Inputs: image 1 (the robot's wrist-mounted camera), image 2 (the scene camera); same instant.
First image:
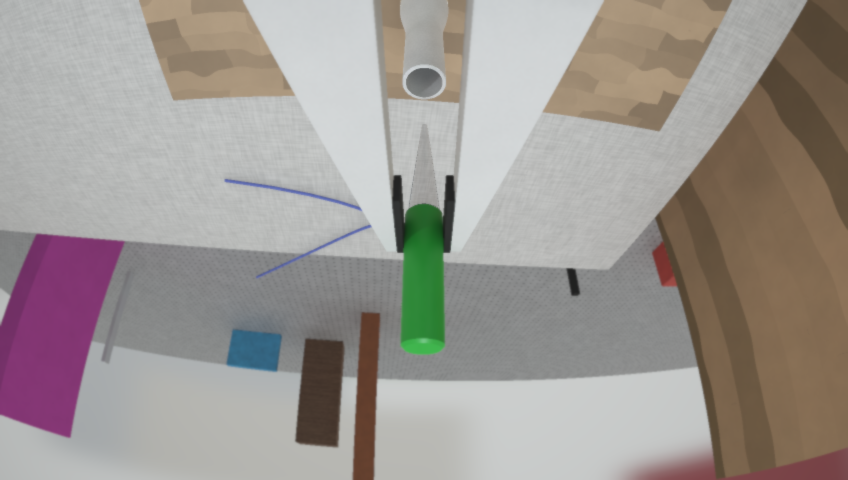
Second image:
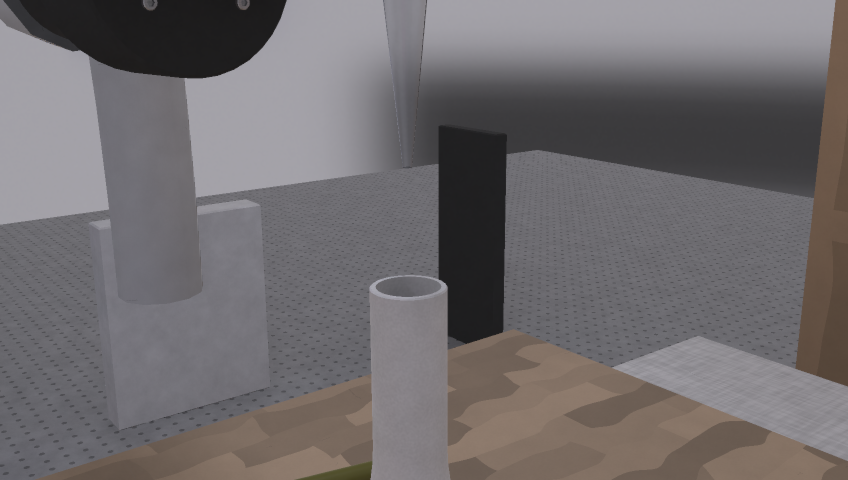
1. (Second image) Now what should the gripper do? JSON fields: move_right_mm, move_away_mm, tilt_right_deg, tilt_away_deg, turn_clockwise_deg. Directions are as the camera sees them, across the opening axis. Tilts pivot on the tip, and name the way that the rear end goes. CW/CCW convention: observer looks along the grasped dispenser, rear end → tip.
{"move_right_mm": 0.0, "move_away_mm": -0.2, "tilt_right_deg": 0, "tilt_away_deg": 0, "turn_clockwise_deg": 0}
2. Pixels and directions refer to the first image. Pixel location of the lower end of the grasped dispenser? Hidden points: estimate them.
[424, 126]
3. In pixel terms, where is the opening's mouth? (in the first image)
[424, 82]
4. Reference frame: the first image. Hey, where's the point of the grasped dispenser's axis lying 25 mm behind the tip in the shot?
[424, 168]
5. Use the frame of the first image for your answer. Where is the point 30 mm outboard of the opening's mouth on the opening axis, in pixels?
[424, 122]
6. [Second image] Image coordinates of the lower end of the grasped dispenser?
[407, 167]
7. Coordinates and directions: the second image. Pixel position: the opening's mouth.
[408, 286]
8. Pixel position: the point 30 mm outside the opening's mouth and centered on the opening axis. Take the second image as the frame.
[407, 176]
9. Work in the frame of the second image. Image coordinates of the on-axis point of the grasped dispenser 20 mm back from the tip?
[406, 89]
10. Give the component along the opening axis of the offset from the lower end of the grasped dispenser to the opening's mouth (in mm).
32.3
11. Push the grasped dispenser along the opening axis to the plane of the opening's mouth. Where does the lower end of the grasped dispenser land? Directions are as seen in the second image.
[408, 286]
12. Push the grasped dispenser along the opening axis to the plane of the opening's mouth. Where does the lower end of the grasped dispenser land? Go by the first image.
[424, 82]
